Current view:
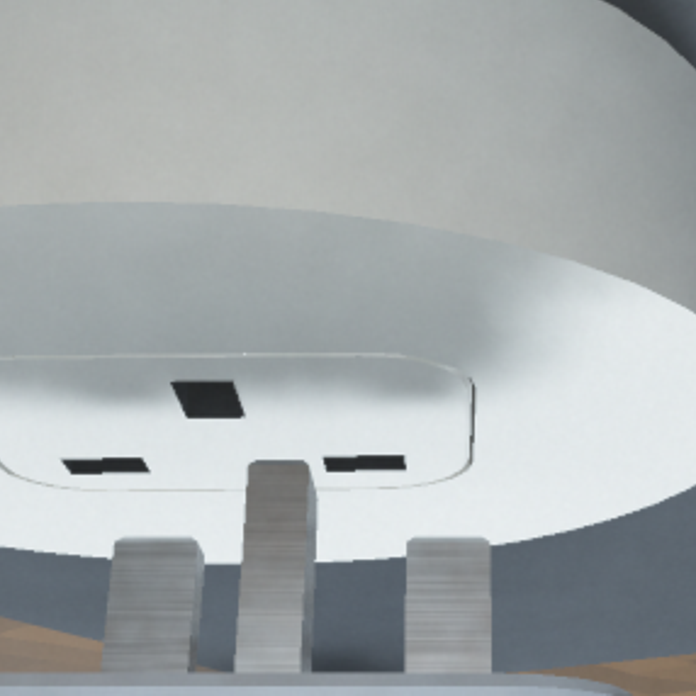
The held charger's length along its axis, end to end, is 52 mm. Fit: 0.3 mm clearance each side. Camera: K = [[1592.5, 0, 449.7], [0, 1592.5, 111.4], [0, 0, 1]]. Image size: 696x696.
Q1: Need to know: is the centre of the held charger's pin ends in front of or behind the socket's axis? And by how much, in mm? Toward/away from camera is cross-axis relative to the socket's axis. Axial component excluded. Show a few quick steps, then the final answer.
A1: Tip at x=294, y=507, socket at x=221, y=430
Gap along the axis ≈ 9.0 mm
Pushed straight in, it lands at x=298, y=385
Its miss has a component of 47.0 px toward the viewer
Scale that way ≈ 4.13 px/mm
Offset = 47.0 / 4.13 = 11.4 mm
So: in front, 11.4 mm
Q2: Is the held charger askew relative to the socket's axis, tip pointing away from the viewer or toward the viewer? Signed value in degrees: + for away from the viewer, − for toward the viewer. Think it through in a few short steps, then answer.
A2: If it were straight, the held charger would be seen about 75° from end-on
It's seen about 74° from end-on
Its rear end leans 75 - 74 = 1° toward the viewer, so its tip points away from the viewer
So: 1
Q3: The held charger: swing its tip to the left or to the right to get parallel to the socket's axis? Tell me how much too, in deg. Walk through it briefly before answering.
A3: Tip at x=294, y=507
10 mm back along its center line: x=286, y=652
If it were straight, that would be at x=288, y=653
The difference has a component of 1.8 px to the left
At about 14.72 px/mm, that's 1.8 / 14.72 = 0.1 mm
Its rear end leans asin(0.1 / 10) = 1° that way, so its tip points to the right
So: left, 1°
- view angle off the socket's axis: 73°
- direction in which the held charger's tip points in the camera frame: [0.00, -0.87, 0.50]
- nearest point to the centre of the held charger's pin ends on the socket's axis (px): x=214, y=544
